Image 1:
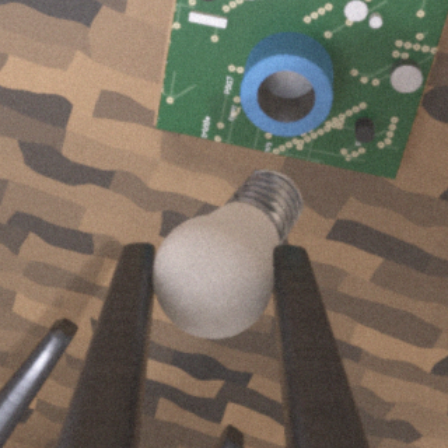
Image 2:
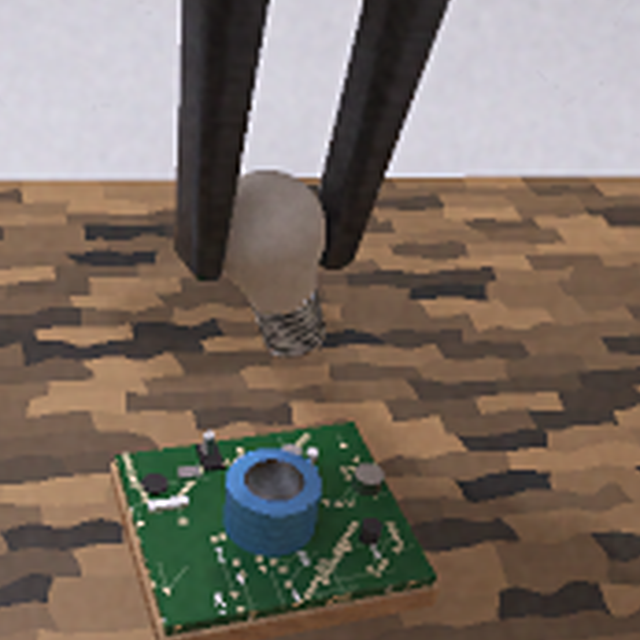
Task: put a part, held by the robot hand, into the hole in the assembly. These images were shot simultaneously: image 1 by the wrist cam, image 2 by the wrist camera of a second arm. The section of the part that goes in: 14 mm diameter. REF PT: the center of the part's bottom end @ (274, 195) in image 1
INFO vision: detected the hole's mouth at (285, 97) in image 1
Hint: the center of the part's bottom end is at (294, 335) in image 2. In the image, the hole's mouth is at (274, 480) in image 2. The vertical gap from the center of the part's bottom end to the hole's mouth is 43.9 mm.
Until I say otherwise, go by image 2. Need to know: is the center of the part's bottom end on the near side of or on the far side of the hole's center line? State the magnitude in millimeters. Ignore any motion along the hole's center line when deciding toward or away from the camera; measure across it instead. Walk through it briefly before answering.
Image 2: leading end at (294, 335), hole at (274, 480)
Image 1: leading end at (274, 195), hole at (285, 97)
Let g be the gap along the axis, d the offset away from image 2's camera, and s the offset to the right in image 2
s ≈ 0.5 mm
In image 2 it looks 31.1 mm out along the axis: 0.72 g + 0.69 d = 31.1
In image 1 it looks 20.9 mm out along the axis: 0.46 g - 0.78 d + 0.42 s = 20.9
Solving: g = 43.8 mm, d = -0.7 mm
=> 0.7 mm to the near side
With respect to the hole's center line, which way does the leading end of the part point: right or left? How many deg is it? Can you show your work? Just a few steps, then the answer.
Leading end at (294, 335)
30 mm back along its center line: (265, 226)
If it were straight, that would be at (310, 207)
The difference has a component of 42.5 px left
At about 5.26 px/mm, that's 42.5 / 5.26 = 8.1 mm
Its back end leans asin(8.1 / 30) = 16° that way, so its leading end points right
=> 16° right
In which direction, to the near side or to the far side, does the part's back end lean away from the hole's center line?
near side
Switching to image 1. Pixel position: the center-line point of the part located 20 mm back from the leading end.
(233, 249)
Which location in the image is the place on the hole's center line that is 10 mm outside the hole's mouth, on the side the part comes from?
(283, 115)
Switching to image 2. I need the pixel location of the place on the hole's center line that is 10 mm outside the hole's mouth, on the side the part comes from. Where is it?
(278, 449)
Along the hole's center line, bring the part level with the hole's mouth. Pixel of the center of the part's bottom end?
(276, 482)
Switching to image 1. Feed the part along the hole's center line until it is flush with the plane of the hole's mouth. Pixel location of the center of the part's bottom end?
(285, 100)
